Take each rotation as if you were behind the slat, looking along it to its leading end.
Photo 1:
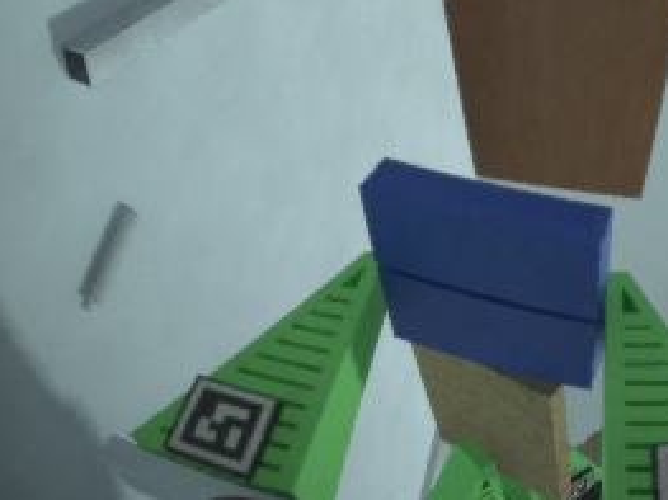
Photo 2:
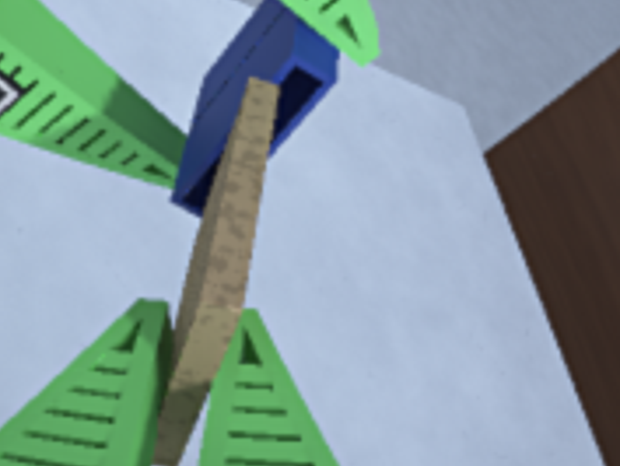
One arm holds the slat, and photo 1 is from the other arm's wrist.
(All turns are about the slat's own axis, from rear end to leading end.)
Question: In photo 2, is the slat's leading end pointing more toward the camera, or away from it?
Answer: Away

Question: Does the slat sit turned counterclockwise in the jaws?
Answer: No

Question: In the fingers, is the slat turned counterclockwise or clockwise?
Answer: Clockwise
